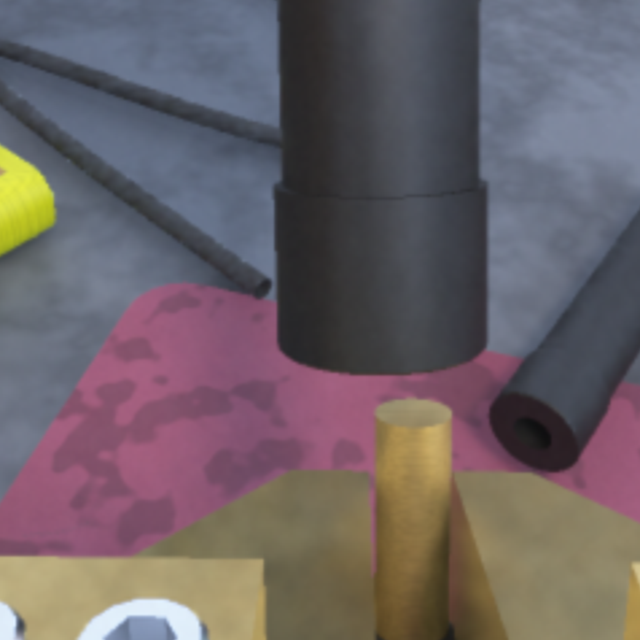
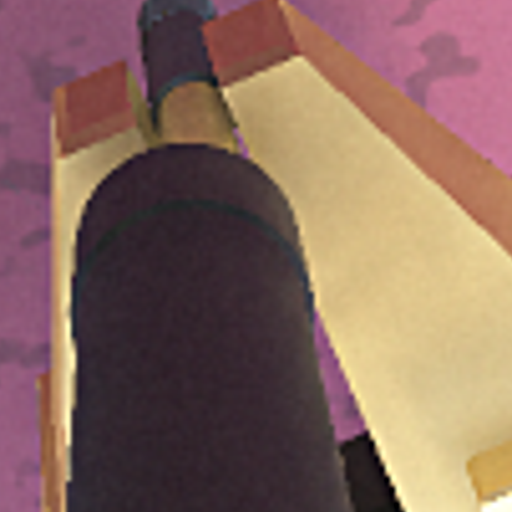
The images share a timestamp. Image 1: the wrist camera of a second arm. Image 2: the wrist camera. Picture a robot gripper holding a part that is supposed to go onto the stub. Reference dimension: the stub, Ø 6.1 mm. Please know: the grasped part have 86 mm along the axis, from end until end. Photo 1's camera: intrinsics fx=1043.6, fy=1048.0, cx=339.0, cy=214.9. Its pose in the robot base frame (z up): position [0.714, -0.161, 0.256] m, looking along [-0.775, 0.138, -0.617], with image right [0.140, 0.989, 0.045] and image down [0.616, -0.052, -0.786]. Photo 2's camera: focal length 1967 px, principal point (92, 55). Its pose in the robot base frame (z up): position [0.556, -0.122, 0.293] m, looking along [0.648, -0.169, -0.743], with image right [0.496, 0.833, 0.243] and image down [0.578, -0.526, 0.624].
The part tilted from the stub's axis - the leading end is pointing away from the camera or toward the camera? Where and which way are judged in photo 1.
toward
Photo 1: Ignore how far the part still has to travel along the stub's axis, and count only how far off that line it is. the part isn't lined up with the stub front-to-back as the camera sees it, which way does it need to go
back, away from the camera
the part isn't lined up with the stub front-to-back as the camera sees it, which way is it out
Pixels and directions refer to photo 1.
forward, toward the camera
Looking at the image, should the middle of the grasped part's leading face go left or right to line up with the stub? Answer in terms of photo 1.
right
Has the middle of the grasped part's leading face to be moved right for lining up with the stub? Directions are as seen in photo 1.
yes
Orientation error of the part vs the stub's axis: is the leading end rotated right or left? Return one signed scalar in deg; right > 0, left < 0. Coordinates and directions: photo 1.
+1
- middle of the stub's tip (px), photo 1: (413, 412)
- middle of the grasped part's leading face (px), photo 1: (382, 344)
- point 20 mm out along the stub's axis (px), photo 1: (415, 160)
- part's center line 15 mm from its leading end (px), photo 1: (380, 149)
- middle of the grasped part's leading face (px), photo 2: (187, 249)
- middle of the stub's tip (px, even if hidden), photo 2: (208, 194)
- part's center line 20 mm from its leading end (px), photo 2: (195, 363)
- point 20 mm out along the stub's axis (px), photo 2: (228, 303)
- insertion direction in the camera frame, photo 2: [-0.01, -0.28, 0.96]
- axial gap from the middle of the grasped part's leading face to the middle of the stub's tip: 5.9 mm
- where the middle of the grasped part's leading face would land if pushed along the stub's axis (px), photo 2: (183, 219)
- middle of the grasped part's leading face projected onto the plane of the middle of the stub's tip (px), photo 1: (381, 417)
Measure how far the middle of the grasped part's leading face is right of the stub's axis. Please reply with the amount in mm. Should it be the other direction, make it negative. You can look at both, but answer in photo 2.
-2.2
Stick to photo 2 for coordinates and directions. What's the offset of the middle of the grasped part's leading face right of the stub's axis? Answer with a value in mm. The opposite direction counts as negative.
-2.2
